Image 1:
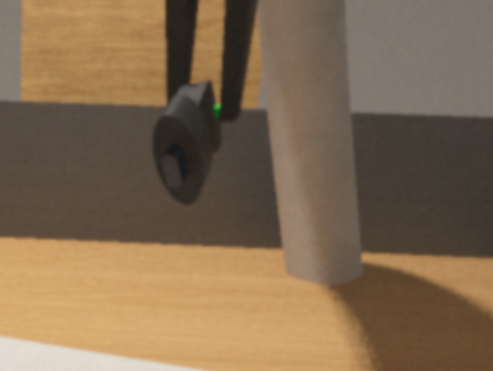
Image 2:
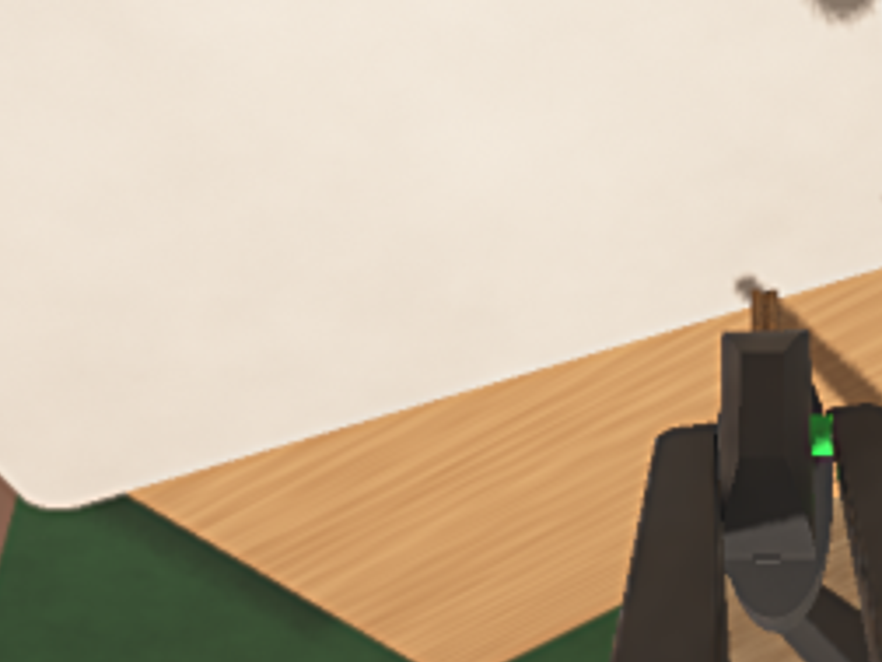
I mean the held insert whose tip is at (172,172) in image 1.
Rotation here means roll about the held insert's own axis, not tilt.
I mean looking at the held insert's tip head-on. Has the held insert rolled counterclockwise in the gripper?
Yes
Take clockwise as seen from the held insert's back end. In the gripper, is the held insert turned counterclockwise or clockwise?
Clockwise
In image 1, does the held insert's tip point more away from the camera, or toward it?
Toward
